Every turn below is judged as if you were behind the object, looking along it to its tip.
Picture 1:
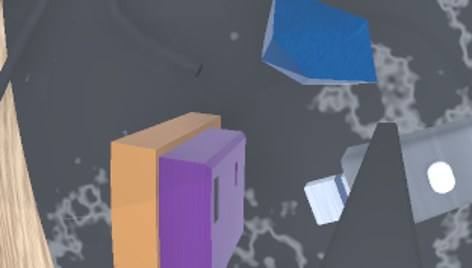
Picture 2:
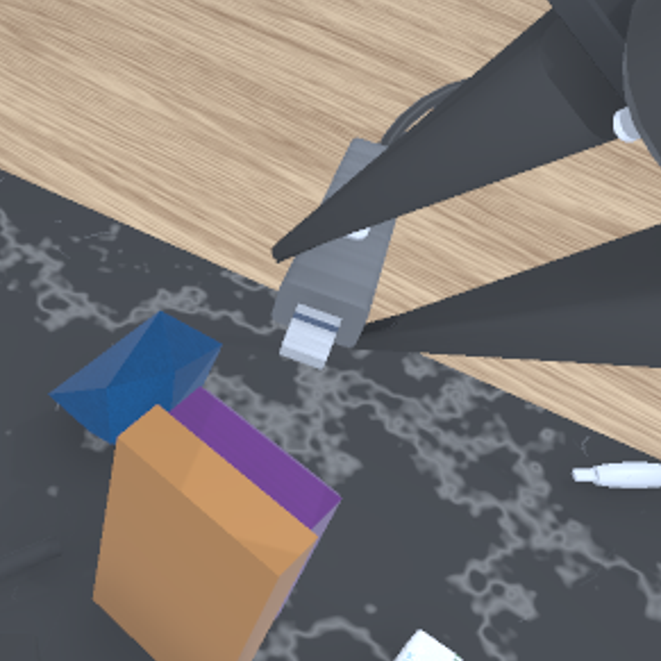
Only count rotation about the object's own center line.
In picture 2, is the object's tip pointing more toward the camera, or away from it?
toward

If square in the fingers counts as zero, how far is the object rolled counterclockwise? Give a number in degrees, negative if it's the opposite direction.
-29.9
